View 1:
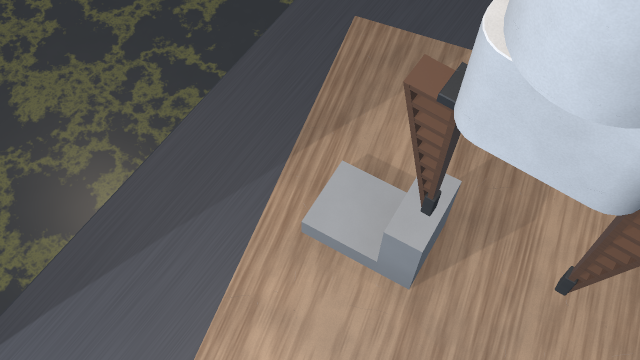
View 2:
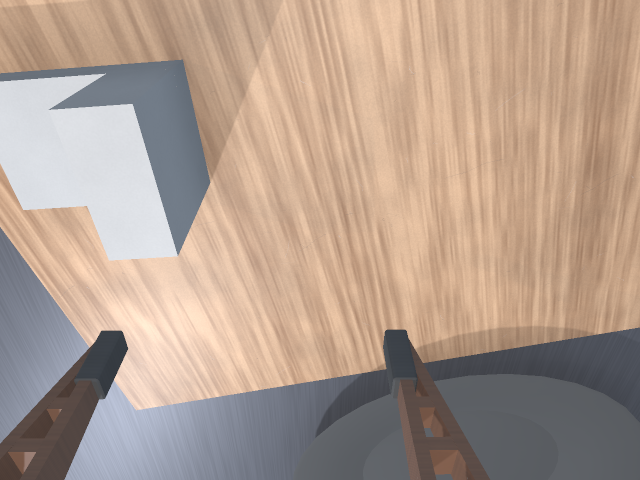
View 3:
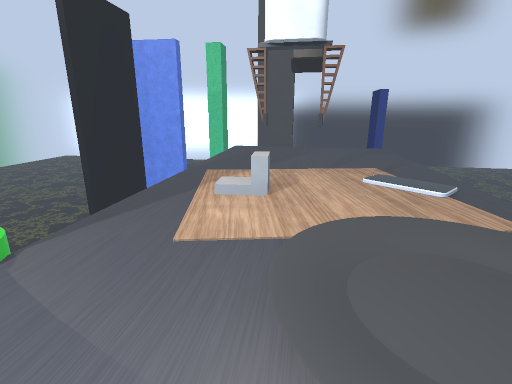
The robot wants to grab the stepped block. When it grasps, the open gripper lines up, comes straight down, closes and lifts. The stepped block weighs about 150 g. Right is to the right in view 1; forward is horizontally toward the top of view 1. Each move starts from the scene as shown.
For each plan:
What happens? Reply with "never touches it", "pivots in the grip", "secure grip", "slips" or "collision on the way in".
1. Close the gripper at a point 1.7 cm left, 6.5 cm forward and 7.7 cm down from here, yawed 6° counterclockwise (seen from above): secure grip
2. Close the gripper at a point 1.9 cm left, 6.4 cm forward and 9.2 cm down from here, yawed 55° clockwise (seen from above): slips
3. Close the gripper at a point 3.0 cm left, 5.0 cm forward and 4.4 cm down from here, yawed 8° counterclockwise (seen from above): never touches it
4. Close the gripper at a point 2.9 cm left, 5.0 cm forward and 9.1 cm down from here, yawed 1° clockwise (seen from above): secure grip
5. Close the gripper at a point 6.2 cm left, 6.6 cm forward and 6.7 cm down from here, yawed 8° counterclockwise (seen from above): collision on the way in
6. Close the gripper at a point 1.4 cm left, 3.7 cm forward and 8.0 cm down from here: secure grip
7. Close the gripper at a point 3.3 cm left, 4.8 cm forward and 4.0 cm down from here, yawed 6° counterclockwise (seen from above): never touches it
